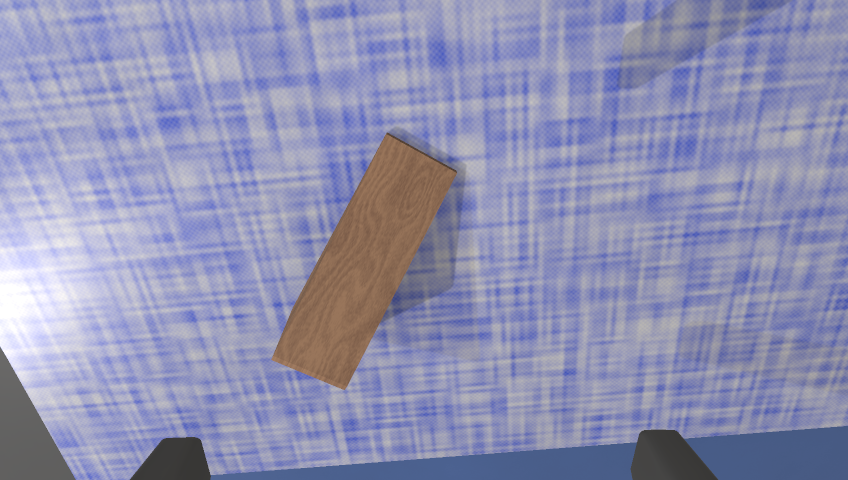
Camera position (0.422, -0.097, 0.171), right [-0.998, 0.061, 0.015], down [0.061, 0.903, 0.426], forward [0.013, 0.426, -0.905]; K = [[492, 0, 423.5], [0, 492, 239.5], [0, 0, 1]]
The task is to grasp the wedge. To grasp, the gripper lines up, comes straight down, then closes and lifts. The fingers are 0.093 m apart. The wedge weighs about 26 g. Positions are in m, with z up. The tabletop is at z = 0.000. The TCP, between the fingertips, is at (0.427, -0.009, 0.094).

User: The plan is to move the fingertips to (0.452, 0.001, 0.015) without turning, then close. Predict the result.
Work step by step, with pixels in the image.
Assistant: Open fingertips: (227, 304) and (478, 301)
Their height above the table: 0.015 m
Way in: clear.
The fingers overlap it by 0.016 m from their tips.
Width at the pads: 0.037 m
Once gripped, the pads press on it about 5° from head-on.
Weight: about 26 g
Center of mass: (352, 281), 0.009 m horizontally from the middle of where it's gripped
The pads can hold that.
Answer: It's held firmly, and lifts cleanly.

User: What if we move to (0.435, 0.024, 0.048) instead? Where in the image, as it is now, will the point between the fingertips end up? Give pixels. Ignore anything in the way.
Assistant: (402, 413)

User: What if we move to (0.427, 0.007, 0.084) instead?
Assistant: (425, 468)
